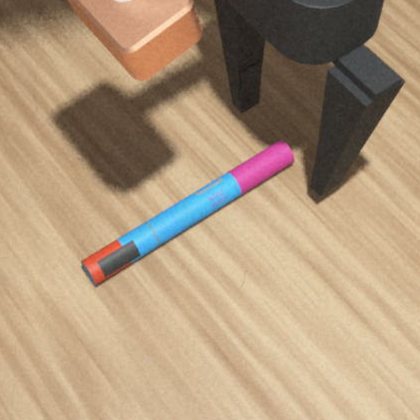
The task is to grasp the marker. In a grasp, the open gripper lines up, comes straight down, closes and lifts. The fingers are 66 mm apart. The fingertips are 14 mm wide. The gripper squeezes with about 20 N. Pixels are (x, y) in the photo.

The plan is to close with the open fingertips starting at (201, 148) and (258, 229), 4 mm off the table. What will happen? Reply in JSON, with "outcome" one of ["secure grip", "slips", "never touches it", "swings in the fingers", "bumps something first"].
{"outcome": "secure grip"}
